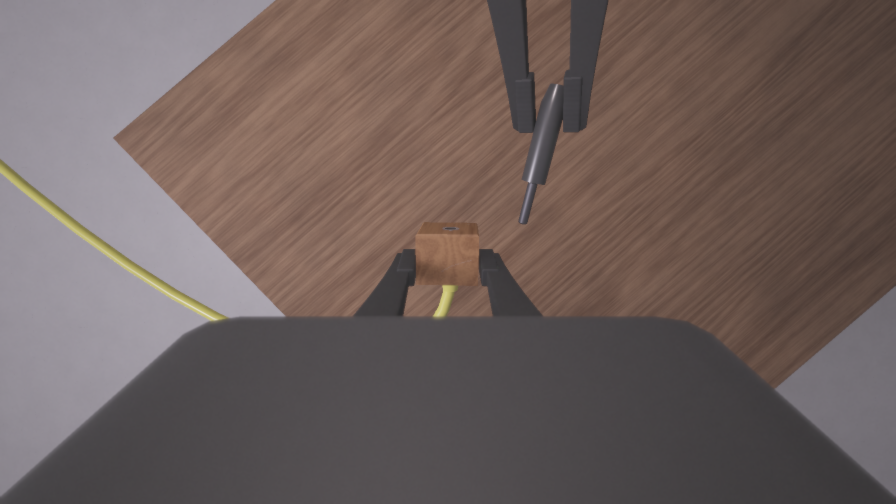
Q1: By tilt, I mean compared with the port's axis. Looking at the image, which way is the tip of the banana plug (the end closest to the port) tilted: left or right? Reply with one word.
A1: left
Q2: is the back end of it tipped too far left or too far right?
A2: right
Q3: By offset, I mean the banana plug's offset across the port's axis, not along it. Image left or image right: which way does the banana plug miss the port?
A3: Image right
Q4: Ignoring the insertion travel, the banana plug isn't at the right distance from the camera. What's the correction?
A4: Bring it closer to the camera.
